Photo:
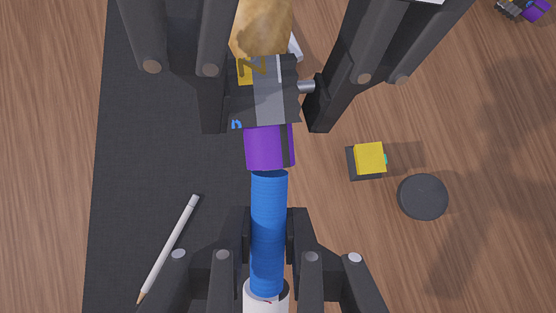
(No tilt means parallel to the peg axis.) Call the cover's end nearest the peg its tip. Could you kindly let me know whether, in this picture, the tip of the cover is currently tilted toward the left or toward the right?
The tip is tilted toward the right.

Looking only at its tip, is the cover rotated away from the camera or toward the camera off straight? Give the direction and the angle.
Toward the camera, 6°
